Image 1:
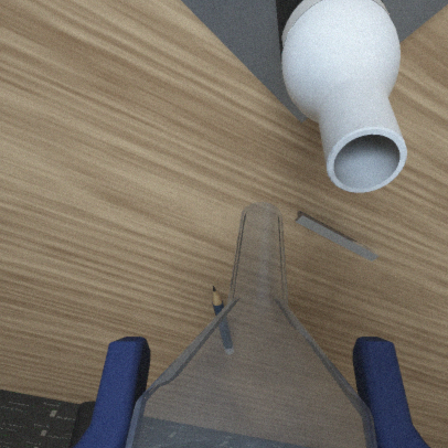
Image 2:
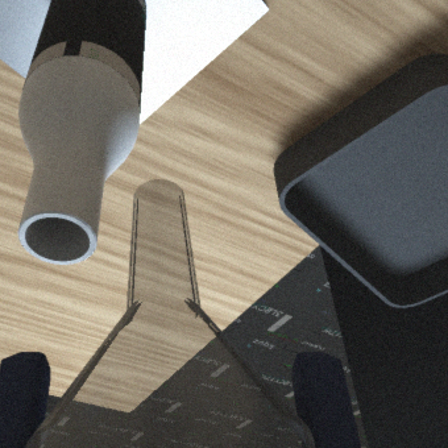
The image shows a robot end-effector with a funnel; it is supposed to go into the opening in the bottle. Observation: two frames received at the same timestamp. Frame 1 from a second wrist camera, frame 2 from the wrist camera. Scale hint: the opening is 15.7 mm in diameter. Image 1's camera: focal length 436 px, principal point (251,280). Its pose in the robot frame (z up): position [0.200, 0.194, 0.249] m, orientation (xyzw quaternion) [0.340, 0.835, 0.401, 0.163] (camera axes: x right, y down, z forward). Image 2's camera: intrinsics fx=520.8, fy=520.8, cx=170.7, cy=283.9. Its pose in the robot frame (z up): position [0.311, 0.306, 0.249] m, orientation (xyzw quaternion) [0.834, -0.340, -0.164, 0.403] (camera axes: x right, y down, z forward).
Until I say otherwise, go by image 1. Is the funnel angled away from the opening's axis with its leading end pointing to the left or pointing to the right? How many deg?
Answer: right, 2 deg

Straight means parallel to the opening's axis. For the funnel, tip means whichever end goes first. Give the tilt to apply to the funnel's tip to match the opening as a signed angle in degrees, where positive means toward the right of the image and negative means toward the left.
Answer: -2°

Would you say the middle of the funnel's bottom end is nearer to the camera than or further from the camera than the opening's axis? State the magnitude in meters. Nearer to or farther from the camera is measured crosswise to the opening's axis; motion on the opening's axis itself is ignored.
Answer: further, 0.0103 m

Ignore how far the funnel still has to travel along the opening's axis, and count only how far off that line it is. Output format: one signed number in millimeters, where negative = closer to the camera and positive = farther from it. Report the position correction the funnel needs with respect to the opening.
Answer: -10.3

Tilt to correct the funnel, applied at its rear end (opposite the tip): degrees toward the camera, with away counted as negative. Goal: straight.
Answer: -2°

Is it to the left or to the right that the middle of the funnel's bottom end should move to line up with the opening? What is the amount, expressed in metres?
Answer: right, 0.0278 m

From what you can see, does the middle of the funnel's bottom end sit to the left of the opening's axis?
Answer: yes
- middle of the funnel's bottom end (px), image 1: (261,217)
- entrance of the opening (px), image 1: (366,163)
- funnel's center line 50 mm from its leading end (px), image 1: (254,392)
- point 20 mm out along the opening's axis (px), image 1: (381,220)
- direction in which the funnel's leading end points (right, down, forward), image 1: [0.04, -0.77, 0.64]
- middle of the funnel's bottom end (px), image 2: (158,198)
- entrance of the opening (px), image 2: (57,240)
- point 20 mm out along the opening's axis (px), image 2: (45,306)
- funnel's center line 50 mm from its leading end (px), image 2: (168,416)
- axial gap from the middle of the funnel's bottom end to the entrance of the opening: 0.0024 m
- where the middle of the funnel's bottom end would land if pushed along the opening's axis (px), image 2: (159,191)
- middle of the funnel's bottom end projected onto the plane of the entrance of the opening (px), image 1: (261,211)

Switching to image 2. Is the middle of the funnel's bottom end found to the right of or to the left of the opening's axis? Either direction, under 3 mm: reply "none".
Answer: right

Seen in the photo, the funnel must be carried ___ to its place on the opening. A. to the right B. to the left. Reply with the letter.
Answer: B
